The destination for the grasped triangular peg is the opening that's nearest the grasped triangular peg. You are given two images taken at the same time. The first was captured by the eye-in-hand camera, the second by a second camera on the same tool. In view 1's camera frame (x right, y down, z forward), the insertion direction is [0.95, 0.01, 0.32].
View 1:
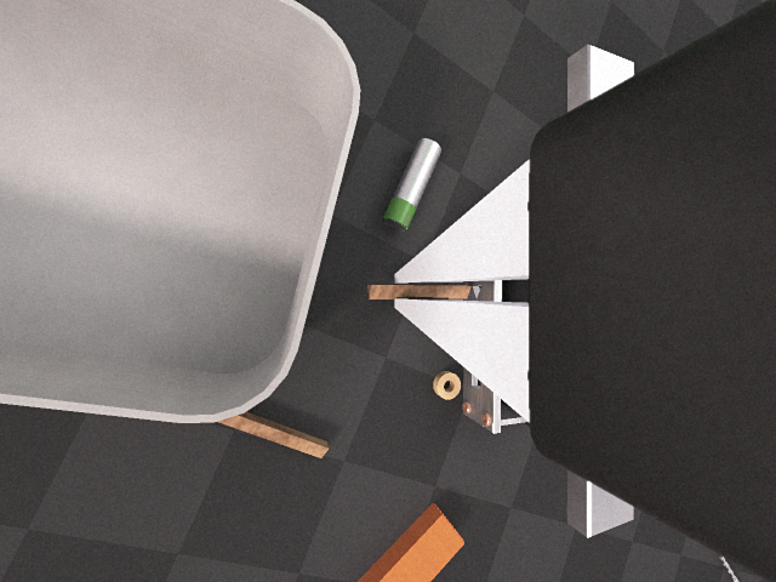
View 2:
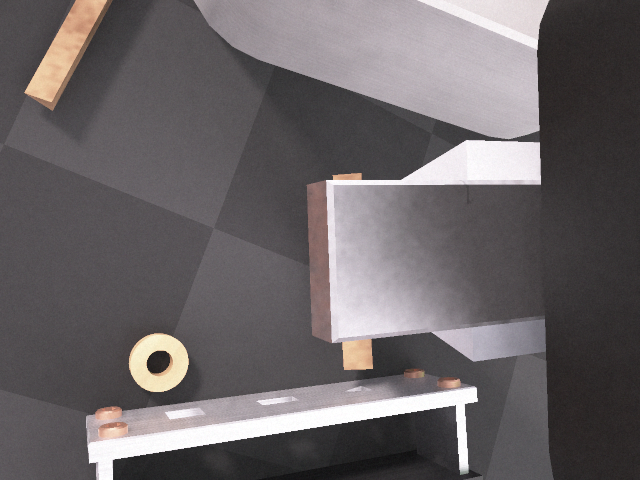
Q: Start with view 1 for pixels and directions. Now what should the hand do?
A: It's lined up and straight, so slide it straight in.
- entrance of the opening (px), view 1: [476, 290]
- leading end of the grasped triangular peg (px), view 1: [467, 290]
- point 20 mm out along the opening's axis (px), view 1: [445, 290]
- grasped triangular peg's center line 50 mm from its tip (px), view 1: [382, 289]
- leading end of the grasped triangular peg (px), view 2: [359, 368]
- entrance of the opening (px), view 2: [360, 389]
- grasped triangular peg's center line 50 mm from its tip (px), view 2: [349, 198]
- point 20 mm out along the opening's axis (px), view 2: [356, 320]
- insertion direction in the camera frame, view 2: [0.05, 1.00, -0.05]
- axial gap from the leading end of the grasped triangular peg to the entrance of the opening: 6.2 mm
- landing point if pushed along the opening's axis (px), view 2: [360, 389]
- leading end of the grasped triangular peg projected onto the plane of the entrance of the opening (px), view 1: [476, 290]
